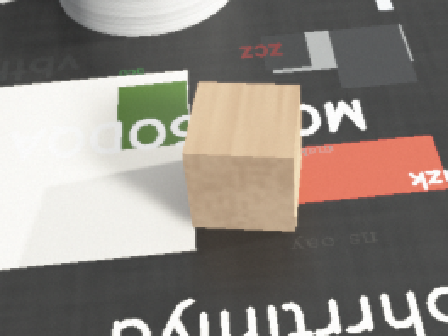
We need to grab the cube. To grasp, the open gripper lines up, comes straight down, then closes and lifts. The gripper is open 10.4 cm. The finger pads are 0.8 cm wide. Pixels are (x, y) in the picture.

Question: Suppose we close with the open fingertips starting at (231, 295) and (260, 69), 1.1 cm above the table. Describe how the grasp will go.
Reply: It's held firmly, and lifts cleanly.
